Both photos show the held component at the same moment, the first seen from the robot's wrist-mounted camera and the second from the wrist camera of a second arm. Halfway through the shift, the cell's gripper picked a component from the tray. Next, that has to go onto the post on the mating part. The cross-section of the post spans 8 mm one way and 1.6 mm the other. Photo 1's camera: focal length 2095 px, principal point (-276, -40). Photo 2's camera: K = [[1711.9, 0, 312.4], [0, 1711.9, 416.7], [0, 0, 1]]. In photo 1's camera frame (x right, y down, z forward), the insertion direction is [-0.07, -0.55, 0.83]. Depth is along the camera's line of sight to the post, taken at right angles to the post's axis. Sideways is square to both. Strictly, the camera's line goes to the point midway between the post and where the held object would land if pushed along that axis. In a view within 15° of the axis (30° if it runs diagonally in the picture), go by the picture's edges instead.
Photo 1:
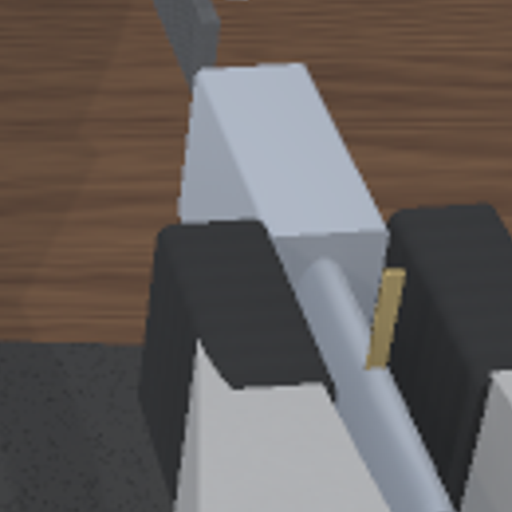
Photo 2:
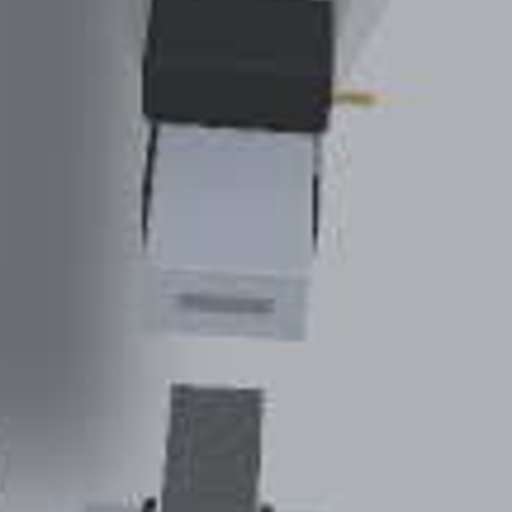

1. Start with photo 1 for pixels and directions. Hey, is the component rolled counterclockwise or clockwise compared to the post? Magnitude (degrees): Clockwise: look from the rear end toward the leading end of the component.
0°
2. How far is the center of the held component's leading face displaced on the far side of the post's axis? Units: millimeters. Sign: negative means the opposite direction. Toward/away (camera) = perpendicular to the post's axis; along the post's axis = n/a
-0.2
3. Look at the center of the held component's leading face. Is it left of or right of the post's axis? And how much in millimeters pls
0.2 mm left
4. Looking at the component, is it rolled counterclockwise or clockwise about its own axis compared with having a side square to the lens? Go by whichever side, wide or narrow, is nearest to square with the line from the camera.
Clockwise
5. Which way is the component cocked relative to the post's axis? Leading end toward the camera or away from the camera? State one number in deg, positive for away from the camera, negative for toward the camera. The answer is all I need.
0
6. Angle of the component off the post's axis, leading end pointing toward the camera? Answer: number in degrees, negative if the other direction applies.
0
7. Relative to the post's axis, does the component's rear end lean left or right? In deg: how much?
0°
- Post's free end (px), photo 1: (206, 59)
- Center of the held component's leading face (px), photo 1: (239, 139)
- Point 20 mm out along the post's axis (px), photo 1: (272, 208)
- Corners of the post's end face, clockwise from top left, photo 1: (202, 22), (220, 21), (210, 96), (193, 97)
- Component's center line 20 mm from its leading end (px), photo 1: (312, 305)
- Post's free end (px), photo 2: (217, 392)
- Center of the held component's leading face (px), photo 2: (225, 304)
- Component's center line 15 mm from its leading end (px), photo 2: (232, 197)
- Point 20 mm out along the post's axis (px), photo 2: (228, 238)
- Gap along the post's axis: 11.3 mm
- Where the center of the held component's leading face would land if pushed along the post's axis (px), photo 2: (218, 394)
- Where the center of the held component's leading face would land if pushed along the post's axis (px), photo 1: (204, 58)
